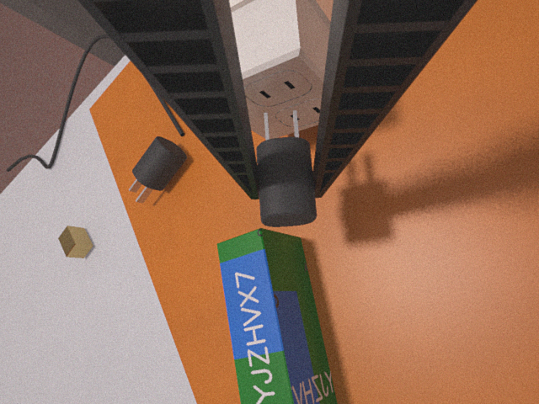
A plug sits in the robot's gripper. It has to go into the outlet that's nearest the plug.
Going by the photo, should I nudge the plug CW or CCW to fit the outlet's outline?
Nudge it 29° CCW.
